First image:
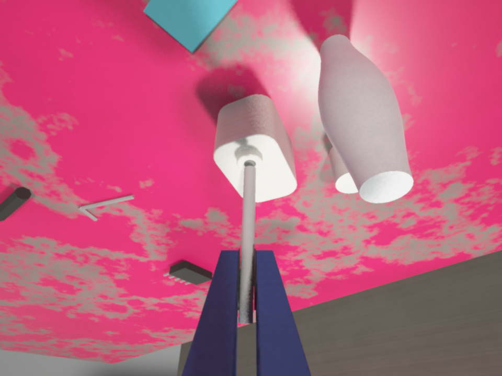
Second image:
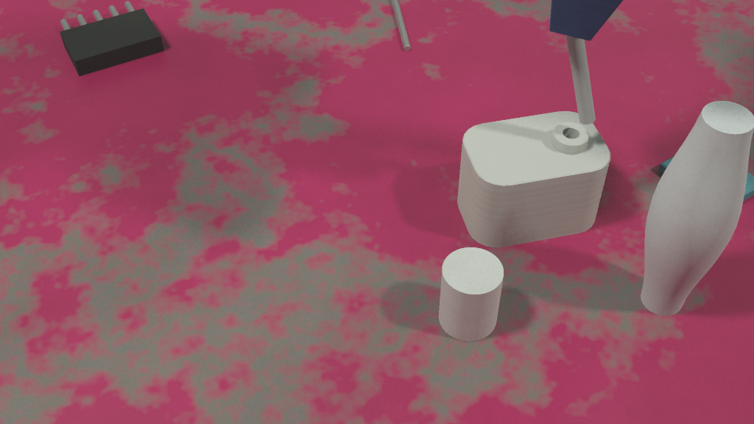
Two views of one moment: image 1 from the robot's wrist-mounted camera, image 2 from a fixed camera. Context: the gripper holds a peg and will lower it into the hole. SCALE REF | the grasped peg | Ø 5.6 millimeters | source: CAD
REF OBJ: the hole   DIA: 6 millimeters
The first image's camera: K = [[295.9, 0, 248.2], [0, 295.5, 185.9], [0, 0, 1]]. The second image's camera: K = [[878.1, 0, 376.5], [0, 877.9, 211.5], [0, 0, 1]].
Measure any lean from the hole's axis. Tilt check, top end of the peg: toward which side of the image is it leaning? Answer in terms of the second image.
Left

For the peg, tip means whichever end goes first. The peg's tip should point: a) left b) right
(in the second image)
a

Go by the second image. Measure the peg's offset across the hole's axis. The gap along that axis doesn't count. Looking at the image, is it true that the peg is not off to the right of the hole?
No

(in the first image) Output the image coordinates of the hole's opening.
(249, 164)

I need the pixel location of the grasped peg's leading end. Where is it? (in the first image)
(250, 168)

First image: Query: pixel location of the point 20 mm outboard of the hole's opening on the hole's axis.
(249, 196)

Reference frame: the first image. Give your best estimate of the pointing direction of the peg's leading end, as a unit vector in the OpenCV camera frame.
[0.03, -0.92, 0.40]

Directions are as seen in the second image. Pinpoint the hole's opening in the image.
(571, 133)

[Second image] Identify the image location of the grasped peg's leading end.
(587, 119)

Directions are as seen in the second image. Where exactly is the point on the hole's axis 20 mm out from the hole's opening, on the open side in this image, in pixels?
(580, 89)

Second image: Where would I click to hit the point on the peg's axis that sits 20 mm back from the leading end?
(580, 73)

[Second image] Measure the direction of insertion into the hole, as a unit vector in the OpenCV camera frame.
[0.01, 0.69, 0.72]

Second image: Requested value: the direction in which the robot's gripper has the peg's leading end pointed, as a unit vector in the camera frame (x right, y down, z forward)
[0.27, 0.72, 0.64]

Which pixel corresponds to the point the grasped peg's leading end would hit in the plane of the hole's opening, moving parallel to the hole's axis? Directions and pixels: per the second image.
(584, 134)

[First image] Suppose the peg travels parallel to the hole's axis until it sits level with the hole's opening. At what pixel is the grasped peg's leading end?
(250, 157)

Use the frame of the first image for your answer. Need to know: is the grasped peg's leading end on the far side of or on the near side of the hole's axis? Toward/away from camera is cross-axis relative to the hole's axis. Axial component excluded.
near side

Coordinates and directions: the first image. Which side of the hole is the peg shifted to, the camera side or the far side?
The camera side, 4.6 mm.
